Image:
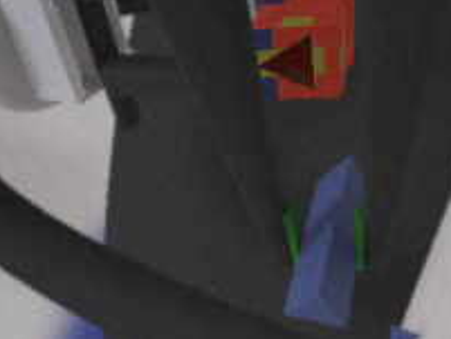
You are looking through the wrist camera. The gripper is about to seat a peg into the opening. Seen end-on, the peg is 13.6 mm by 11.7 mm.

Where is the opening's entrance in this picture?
(294, 64)
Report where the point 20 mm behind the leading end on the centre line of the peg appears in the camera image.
(331, 240)
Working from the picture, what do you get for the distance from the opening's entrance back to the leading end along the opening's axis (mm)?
1.4
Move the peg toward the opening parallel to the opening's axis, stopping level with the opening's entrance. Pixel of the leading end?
(346, 173)
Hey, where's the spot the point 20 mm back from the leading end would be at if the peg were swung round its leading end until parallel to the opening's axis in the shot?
(342, 232)
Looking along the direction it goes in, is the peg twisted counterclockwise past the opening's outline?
Yes.
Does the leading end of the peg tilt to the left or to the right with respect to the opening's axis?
Right
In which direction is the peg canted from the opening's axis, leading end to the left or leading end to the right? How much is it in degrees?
5 degrees right
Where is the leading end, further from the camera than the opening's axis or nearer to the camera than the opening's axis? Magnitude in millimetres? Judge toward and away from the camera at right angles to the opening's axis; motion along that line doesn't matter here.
27.5 mm further
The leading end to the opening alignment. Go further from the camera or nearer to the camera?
Nearer
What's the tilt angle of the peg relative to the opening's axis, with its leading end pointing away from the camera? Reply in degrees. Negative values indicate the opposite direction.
-9
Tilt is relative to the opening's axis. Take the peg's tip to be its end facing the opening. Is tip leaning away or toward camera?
toward
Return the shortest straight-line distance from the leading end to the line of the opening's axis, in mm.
31.9
